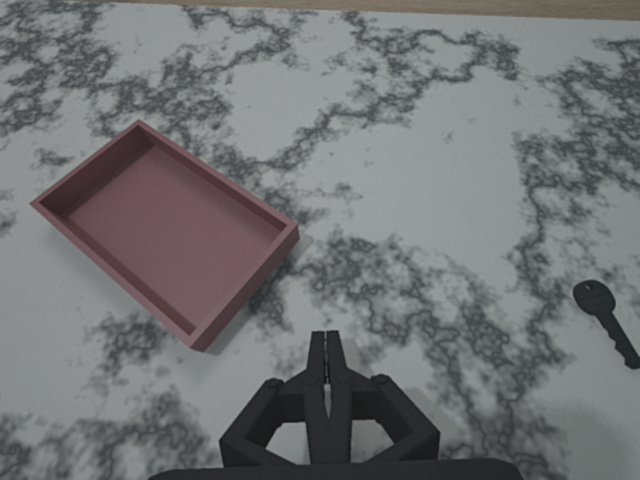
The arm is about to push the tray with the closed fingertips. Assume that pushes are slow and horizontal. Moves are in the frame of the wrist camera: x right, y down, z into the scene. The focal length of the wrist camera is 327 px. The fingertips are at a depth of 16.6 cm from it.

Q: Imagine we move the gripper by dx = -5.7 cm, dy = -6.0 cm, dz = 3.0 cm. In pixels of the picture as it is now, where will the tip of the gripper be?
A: (230, 226)

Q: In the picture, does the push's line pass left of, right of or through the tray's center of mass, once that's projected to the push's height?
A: Right of it

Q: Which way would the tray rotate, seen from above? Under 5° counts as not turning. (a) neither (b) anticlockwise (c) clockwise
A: b
